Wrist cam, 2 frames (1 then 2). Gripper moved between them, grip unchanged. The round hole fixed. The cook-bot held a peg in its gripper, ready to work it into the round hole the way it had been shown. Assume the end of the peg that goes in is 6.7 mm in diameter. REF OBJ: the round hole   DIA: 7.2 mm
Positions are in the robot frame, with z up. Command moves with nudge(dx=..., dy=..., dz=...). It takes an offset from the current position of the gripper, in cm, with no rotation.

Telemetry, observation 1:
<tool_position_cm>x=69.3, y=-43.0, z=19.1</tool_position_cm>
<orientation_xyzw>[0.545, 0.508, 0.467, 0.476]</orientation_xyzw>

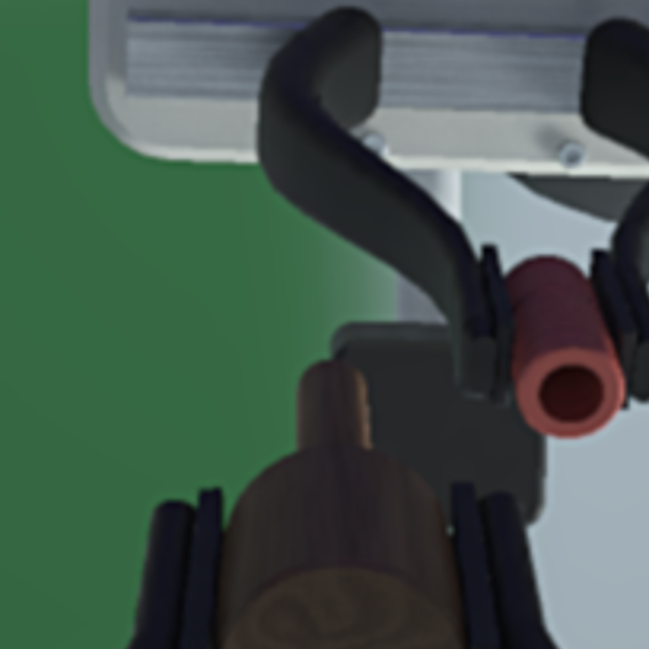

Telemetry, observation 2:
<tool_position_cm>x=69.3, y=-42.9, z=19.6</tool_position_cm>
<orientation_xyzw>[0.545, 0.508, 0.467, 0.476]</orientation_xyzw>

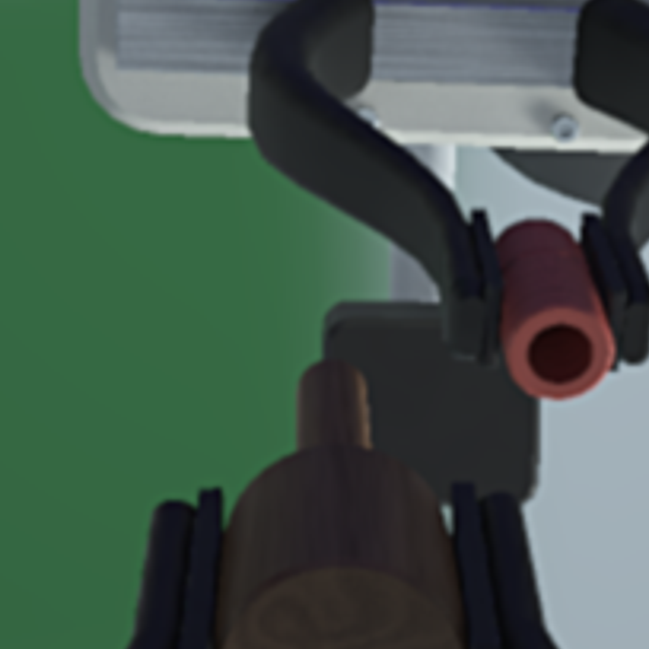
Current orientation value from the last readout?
[0.545, 0.508, 0.467, 0.476]
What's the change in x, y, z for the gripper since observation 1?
x=0.0, y=0.1, z=0.5
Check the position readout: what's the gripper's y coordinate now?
-42.9
